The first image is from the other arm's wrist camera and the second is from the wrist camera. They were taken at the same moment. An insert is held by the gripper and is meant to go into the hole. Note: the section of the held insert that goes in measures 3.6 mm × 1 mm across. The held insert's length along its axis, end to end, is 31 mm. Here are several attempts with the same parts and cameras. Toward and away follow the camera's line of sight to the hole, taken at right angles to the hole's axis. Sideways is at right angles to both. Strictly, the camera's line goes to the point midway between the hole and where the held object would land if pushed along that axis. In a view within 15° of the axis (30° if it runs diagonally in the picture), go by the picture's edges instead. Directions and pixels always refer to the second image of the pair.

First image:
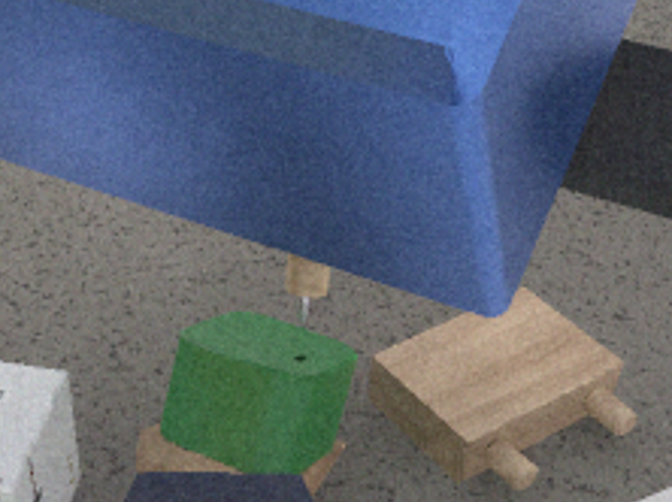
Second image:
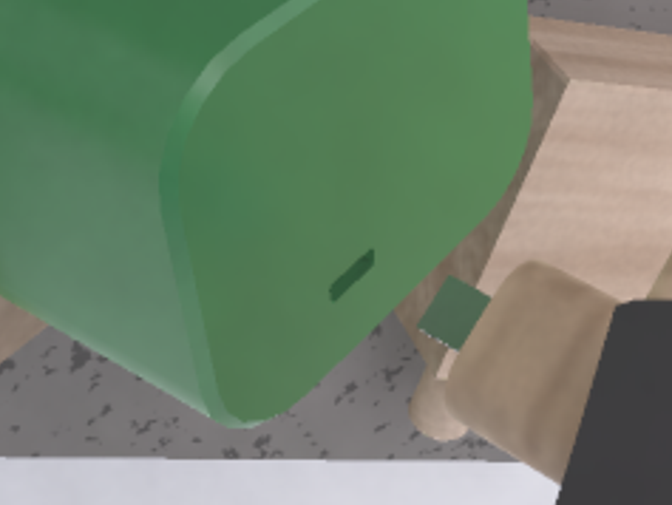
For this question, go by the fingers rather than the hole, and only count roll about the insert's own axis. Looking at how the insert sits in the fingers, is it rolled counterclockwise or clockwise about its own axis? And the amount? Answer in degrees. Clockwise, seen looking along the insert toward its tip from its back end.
counterclockwise, 29°

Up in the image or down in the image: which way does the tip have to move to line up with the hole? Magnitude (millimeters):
down, 1 mm

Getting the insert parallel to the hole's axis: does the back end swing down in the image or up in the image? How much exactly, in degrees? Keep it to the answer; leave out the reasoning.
up, 3°

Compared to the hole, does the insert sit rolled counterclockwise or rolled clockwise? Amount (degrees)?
counterclockwise, 29°

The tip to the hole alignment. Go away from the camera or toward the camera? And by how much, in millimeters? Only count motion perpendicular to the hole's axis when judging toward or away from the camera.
away, 1 mm
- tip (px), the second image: (436, 303)
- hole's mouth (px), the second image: (352, 275)

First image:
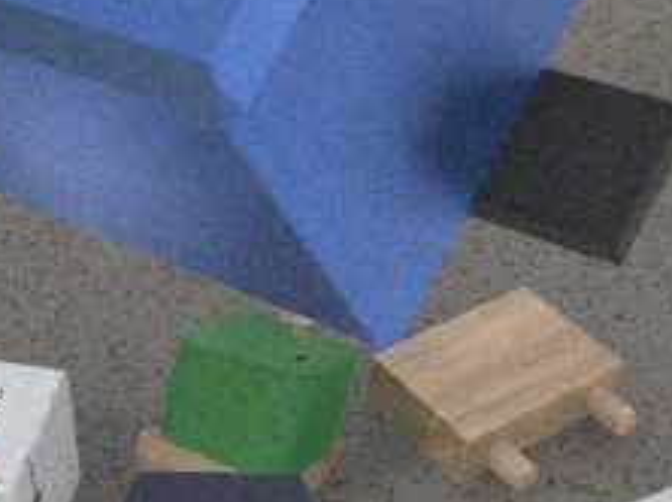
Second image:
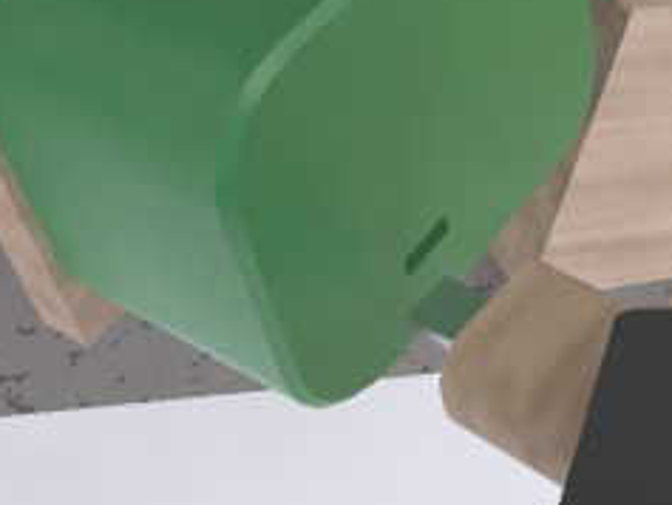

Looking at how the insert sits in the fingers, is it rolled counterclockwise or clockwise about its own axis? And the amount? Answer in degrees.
counterclockwise, 5°

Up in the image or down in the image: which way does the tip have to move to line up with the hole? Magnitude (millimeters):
up, 3 mm

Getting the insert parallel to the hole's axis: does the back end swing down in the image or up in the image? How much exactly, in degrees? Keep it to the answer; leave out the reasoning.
up, 2°

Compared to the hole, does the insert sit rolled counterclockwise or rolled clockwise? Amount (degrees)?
clockwise, 4°

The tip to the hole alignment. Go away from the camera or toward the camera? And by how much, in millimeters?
away, 2 mm
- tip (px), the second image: (428, 300)
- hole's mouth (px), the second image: (427, 245)

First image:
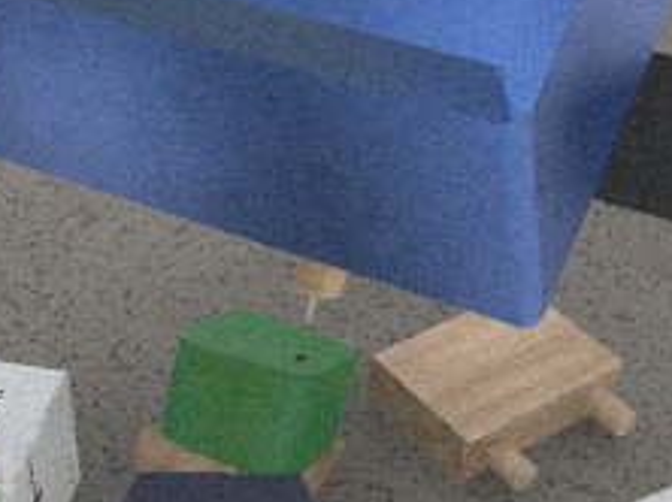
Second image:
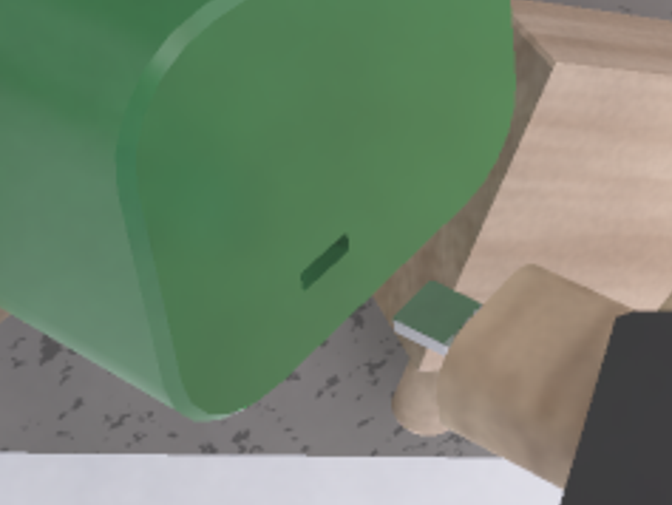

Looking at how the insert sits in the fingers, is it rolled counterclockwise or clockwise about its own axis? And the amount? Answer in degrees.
0°

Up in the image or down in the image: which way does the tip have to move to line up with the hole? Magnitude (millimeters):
0 mm

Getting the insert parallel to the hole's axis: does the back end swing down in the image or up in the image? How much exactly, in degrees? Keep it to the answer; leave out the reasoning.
0°

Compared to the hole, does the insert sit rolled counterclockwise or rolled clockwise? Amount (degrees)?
0°

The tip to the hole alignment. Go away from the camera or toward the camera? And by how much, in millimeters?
0 mm
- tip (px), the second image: (412, 304)
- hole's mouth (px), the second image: (325, 261)

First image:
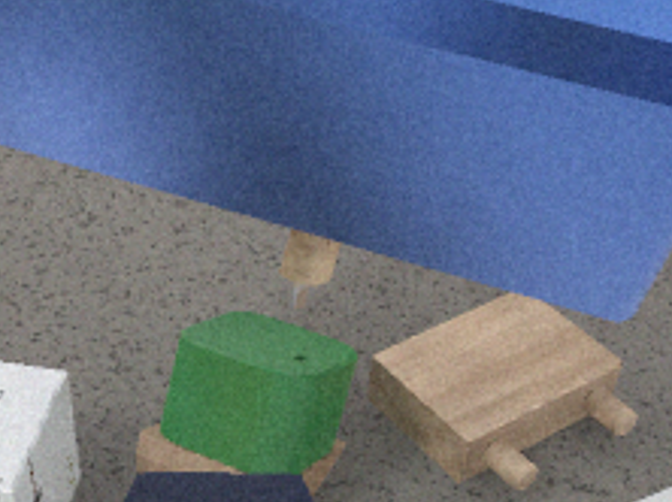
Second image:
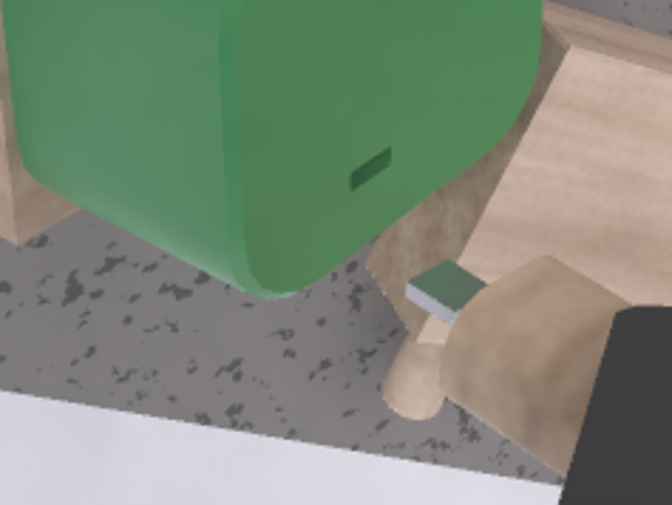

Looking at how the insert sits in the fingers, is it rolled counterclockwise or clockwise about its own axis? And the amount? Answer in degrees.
clockwise, 16°

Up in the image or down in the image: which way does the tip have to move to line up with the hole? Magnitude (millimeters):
up, 4 mm

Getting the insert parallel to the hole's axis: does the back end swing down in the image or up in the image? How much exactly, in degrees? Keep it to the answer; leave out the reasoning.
up, 6°

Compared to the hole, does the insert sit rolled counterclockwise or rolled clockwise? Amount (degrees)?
clockwise, 9°

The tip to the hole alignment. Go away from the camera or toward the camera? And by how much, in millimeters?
away, 6 mm
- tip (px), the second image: (426, 276)
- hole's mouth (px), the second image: (371, 168)

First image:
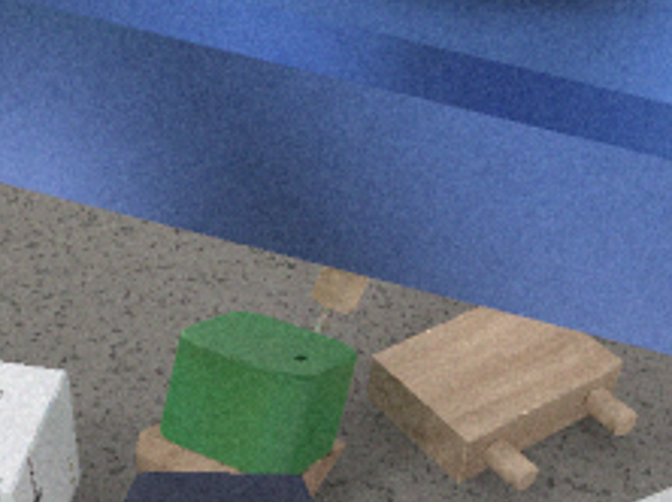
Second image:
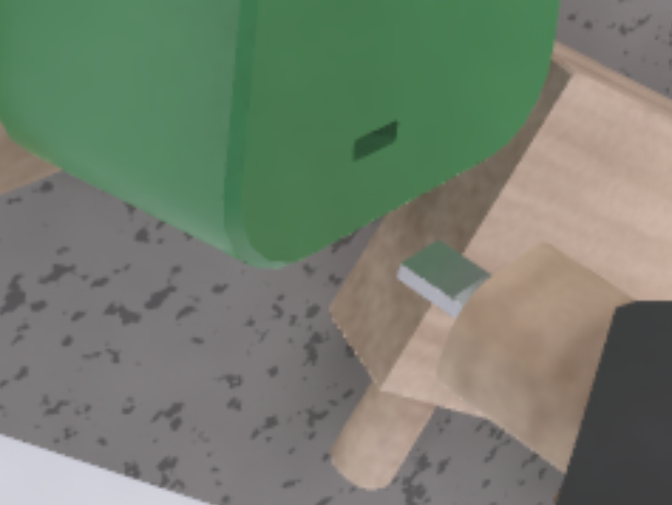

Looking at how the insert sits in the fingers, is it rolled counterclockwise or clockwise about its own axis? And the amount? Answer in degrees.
clockwise, 17°

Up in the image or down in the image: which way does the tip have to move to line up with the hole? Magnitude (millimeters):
up, 5 mm

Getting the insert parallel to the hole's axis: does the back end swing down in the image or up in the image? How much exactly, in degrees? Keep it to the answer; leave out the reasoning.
up, 8°

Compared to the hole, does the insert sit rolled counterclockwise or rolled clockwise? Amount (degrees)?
0°

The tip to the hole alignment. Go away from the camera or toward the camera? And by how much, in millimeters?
away, 1 mm
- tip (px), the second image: (417, 257)
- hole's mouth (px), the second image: (375, 140)
